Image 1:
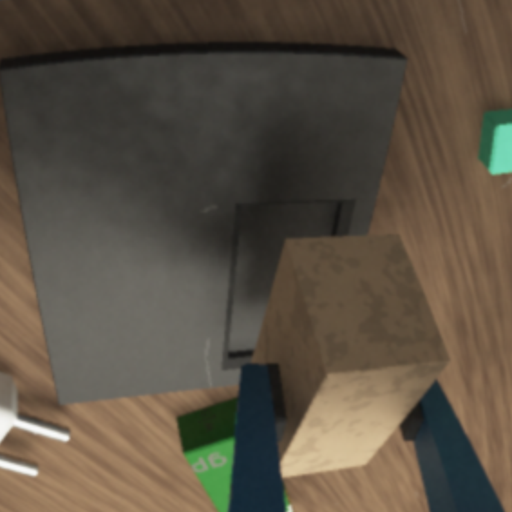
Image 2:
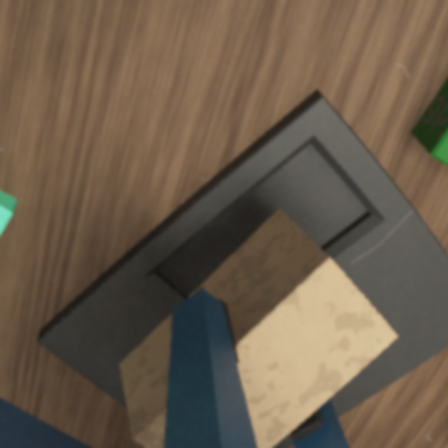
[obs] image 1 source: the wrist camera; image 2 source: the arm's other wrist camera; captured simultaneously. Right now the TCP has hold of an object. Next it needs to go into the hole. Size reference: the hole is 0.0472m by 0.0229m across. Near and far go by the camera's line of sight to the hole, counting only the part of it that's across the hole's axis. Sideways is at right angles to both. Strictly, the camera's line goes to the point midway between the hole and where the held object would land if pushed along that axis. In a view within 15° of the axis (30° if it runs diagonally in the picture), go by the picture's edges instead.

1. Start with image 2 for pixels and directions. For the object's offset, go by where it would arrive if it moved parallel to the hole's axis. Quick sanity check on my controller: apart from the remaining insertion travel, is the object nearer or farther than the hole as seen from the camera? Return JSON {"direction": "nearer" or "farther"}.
{"direction": "farther"}
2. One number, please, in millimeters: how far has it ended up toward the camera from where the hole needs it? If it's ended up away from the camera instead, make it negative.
-5.2 mm
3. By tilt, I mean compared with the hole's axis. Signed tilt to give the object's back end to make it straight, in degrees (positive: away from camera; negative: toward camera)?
+7°
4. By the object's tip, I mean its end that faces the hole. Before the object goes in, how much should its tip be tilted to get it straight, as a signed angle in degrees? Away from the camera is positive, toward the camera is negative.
-7°
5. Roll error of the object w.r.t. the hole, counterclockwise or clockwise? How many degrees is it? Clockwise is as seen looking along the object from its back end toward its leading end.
0°
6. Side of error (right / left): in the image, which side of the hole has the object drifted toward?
Left
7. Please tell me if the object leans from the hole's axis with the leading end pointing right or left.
Left
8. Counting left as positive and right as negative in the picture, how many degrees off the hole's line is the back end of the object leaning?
-11°
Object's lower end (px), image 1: (315, 309)
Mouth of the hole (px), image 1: (283, 292)
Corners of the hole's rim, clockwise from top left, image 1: (244, 211), (346, 206), (312, 355), (229, 364)
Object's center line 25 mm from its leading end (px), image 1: (347, 419)
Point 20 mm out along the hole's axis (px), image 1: (307, 353)
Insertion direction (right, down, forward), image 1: [-0.16, -0.77, 0.62]
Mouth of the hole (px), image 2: (263, 247)
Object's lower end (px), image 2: (232, 319)
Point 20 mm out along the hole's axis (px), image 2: (275, 296)
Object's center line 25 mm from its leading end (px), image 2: (265, 382)
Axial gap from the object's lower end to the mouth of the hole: 1.80 cm
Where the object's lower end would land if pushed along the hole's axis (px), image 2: (226, 274)
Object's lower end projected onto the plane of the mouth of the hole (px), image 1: (291, 255)
